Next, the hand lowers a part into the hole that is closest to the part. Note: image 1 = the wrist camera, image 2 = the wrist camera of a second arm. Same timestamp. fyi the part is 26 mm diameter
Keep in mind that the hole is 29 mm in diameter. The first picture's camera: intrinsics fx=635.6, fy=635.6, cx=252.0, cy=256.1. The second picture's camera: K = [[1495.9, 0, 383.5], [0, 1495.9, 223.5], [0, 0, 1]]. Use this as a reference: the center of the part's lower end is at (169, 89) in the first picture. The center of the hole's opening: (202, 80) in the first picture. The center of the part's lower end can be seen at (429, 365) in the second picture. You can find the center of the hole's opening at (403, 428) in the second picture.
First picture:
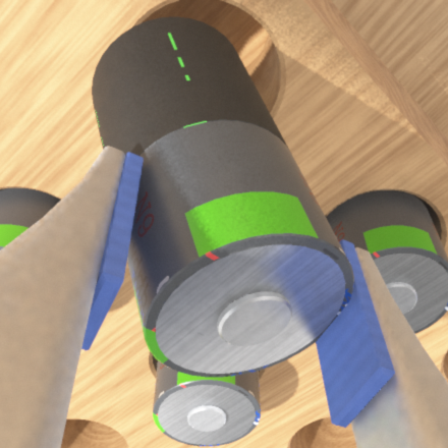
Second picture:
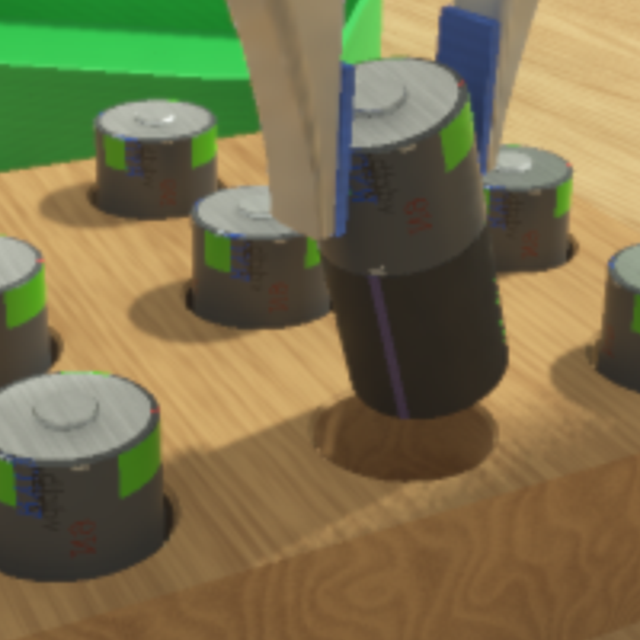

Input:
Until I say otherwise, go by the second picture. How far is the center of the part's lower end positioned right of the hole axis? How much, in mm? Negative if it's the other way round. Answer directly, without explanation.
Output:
3.7
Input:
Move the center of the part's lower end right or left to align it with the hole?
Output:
left
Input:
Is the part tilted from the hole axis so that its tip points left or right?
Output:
right
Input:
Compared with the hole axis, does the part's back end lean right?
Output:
no
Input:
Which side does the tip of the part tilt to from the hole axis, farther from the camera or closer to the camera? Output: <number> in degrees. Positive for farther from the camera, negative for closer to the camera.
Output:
12.5
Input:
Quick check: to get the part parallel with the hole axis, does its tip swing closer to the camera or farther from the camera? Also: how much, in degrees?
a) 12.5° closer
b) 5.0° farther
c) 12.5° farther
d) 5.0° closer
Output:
a
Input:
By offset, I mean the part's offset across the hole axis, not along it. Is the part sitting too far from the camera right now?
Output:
Yes
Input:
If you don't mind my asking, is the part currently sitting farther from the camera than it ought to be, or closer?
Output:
farther
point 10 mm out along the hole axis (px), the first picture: (201, 105)
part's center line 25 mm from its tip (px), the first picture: (204, 182)
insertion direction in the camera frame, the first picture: [-0.04, -0.63, 0.77]
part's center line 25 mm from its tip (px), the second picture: (404, 241)
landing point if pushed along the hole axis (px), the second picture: (426, 415)
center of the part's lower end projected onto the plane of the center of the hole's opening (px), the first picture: (172, 67)
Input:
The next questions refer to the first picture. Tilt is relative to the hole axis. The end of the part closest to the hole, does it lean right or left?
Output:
It leans left.
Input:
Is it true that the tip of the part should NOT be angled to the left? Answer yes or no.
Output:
yes
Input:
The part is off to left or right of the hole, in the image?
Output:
Left
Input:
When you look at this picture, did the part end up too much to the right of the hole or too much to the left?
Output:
left
